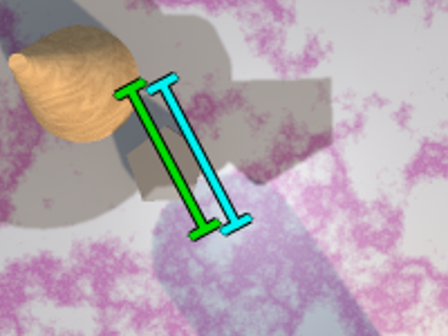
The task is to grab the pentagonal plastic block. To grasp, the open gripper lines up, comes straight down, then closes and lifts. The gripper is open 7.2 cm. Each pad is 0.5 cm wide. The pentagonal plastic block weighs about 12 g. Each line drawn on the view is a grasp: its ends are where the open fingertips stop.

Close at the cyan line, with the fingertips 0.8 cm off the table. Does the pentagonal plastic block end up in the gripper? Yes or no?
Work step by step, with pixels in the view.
Open fingertips: [162, 83] and [236, 224]
Way in: clear.
The fingers overlap it by 0.9 cm from their tips.
They only catch its edge, so the first finger pushes it aside.
Answer: No
